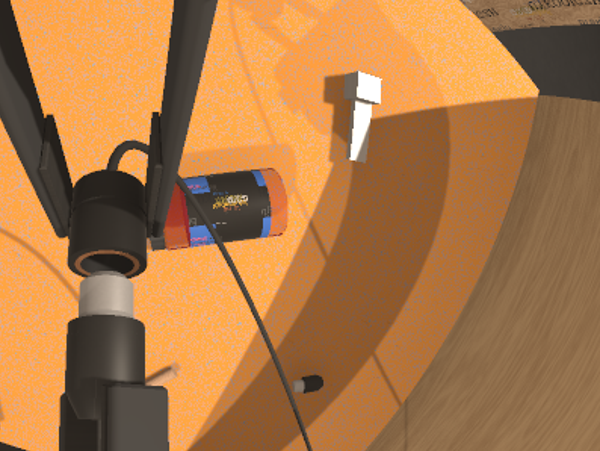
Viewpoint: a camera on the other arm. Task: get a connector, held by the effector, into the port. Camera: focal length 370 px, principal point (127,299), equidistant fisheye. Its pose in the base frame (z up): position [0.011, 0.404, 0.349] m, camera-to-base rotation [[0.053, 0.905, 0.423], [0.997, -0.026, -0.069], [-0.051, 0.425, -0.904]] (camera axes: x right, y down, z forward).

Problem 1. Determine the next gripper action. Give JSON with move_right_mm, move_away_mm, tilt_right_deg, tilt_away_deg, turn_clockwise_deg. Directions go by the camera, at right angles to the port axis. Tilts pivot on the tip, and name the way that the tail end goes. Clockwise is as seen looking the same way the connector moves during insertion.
{"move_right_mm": 0.0, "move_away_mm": 0.0, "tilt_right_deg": 0, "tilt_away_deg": 0, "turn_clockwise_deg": 0}
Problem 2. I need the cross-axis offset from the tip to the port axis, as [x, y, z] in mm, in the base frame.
[0.0, 0.0, 0.0]
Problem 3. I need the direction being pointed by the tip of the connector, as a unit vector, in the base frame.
[-0.70, 0.00, -0.71]
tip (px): (106,278)
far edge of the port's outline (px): (106,276)
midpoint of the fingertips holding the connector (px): (109,390)
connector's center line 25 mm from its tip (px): (105,367)
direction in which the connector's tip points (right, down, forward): [0.00, -0.94, 0.34]
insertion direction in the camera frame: [0.00, -0.94, 0.34]
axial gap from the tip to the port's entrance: 4.1 mm
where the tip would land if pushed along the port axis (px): (107,265)
